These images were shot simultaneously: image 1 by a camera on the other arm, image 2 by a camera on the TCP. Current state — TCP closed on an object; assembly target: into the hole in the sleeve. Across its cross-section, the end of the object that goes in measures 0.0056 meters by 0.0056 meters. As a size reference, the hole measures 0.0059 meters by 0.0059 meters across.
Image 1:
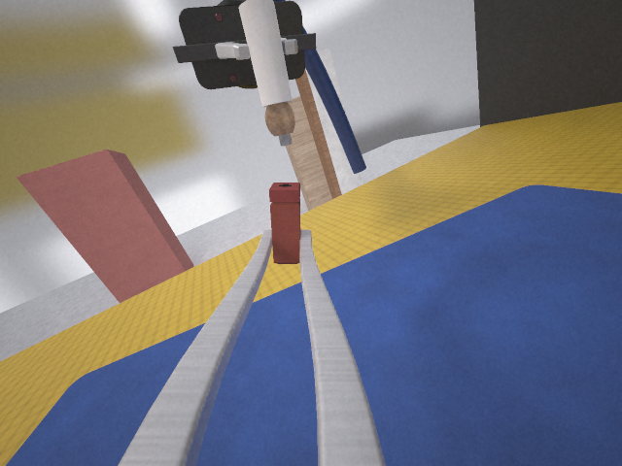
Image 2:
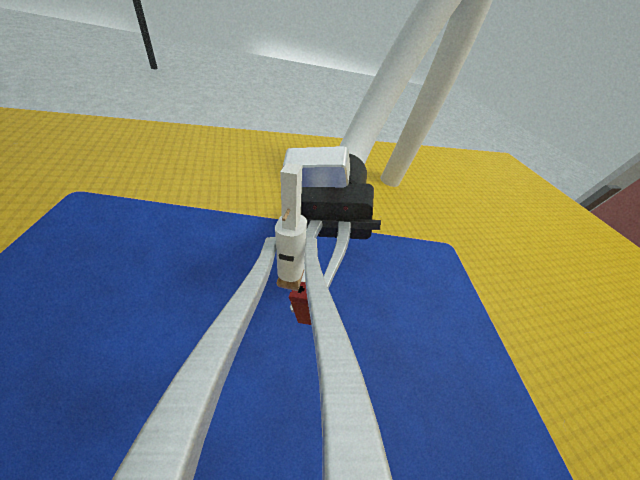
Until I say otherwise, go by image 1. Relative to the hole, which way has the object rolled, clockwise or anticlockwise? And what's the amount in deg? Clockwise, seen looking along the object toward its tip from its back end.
Hard to tell from this view: somewhere between 21° clockwise and 12° anticlockwise. I'd look again from closer, or from another side.

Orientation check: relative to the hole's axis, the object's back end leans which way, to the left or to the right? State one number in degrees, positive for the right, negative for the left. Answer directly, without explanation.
-11

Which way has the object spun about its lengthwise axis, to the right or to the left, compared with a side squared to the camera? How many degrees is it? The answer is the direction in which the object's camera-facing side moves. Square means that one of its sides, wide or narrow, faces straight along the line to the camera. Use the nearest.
Unclear from this view: somewhere between 17° left and 23° right. A closer look or another angle would help.

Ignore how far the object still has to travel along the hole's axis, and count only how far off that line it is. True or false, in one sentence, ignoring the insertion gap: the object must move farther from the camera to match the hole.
False, it must not move farther from the camera.

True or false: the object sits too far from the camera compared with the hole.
True

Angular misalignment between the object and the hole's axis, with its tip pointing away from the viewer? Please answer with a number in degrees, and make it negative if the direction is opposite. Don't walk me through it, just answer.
3

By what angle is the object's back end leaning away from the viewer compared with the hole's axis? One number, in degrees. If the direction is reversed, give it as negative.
-3

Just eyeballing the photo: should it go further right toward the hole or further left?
It should go further left.

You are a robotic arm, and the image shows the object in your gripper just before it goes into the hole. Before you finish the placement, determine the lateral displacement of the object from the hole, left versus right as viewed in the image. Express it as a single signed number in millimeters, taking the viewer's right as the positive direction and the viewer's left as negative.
+1 mm

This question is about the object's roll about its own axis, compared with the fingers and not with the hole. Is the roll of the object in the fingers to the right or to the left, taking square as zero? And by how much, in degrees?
Can't tell exactly from this view: somewhere between 38° left and 5° left. A closer look or another angle would help.
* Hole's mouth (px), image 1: [285, 185]
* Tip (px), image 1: [286, 144]
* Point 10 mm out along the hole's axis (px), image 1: [284, 163]
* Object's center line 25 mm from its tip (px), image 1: [273, 85]
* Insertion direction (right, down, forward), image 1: [0.00, 0.92, 0.39]
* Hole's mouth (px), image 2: [300, 289]
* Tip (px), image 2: [290, 288]
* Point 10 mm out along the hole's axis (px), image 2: [297, 280]
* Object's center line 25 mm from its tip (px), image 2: [291, 260]
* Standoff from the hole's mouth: 1.7 cm
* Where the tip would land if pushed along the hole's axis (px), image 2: [295, 303]
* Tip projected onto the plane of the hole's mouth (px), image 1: [287, 180]
